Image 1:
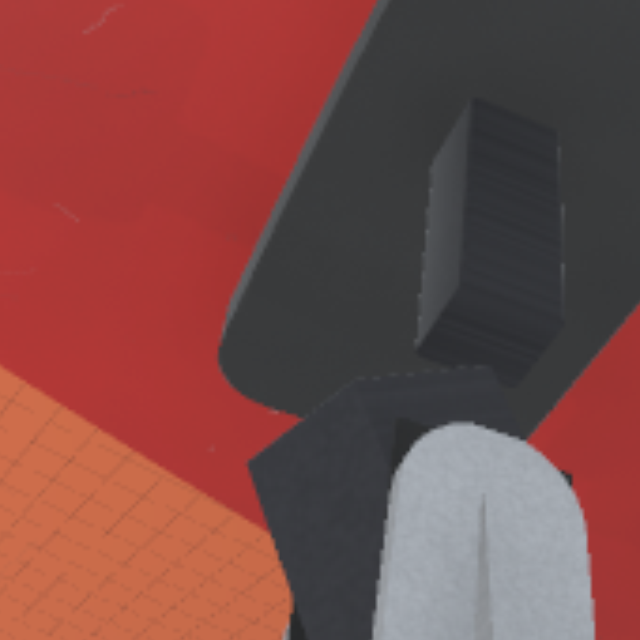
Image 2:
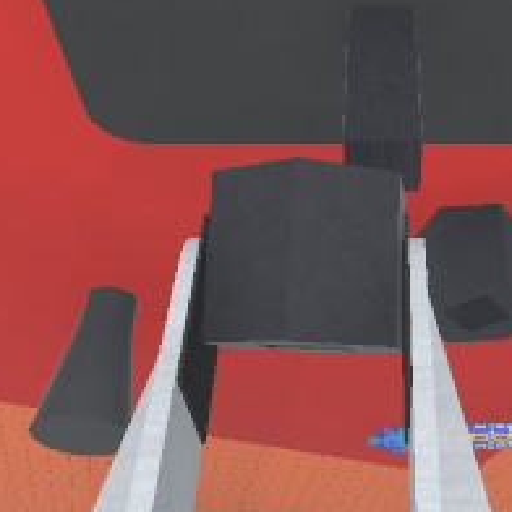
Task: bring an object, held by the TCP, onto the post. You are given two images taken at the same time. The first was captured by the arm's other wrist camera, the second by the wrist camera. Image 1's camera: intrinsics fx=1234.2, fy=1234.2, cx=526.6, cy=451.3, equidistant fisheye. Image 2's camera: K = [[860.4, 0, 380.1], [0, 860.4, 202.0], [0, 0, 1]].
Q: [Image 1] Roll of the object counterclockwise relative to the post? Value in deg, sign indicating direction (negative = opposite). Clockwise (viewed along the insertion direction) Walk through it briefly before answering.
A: Across its leading end, its midline runs from (254, 459) to (493, 425)
Matched to the post, that would run from (256, 454) to (490, 430)
So it's rolled about 4° counterclockwise
=> 4

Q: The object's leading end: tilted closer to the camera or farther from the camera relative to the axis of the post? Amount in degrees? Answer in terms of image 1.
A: closer, 12 degrees

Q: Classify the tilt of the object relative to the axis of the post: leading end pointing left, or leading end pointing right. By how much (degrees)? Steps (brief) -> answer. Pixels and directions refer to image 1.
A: Leading end at (379, 441)
10 mm back along its center line: (411, 522)
If it were straight, that would be at (372, 517)
The difference has a component of 38.9 px right
At about 9.63 px/mm, that's 38.9 / 9.63 = 4.0 mm
Its back end leans asin(4.0 / 10) = 24° that way, so its leading end points left
=> left, 24 degrees

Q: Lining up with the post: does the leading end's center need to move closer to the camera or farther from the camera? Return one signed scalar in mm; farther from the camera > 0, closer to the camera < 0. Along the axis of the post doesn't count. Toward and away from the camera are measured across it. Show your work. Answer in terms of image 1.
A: Image 1: leading end at (379, 441), post at (489, 337)
Image 2: leading end at (313, 183), post at (382, 167)
Let g be the gap along the axis, d the offset away from image 1's camera, and s the offset to the right in image 1
s ≈ -11.2 mm
In image 1 it looks 11.5 mm out along the axis: 0.72 g + 0.7 d + 0.04 s = 11.5
In image 2 it looks -10.4 mm across the axis (right is positive): -0.93 d + 0.37 s = -10.4
Solving: g = 10.1 mm, d = 6.7 mm
=> -6.7

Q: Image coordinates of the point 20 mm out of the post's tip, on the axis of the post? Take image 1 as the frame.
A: (485, 483)

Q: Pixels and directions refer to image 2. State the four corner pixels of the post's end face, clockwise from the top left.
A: (342, 141), (422, 141), (419, 191), (345, 191)

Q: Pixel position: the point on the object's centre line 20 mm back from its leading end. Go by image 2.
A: (307, 316)

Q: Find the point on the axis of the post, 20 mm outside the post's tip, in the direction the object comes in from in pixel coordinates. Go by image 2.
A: (382, 266)

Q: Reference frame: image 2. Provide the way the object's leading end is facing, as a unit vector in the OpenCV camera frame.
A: [0.03, -0.98, 0.21]

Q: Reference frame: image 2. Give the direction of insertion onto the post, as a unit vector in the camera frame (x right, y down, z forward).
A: [0.00, -0.78, 0.63]

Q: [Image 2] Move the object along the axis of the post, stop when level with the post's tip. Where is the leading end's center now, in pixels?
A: (316, 134)

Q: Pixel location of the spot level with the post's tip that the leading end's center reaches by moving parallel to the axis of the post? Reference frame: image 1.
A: (386, 372)

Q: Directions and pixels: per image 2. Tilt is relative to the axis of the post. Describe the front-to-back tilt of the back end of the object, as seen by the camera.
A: Leaning away from the camera

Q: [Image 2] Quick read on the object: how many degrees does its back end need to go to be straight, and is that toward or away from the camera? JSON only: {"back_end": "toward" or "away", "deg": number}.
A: {"back_end": "toward", "deg": 27}

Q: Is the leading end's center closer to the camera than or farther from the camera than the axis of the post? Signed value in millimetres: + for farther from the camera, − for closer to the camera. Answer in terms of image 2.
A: -7.3

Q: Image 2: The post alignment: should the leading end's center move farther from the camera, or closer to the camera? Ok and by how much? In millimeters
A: farther, 7.3 mm
